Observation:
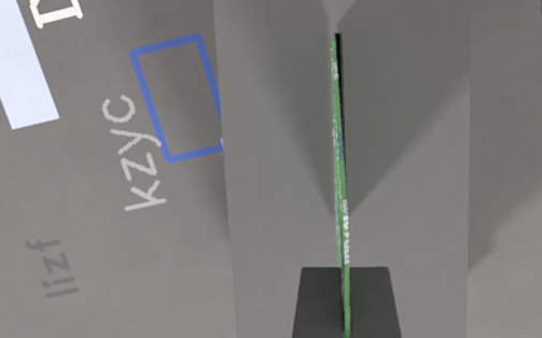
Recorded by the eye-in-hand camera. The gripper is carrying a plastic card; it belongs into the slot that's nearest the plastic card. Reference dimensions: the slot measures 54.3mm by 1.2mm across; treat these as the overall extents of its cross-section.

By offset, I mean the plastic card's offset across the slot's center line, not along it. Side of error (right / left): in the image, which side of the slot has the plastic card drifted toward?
Left
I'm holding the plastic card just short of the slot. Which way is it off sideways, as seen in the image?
Left.
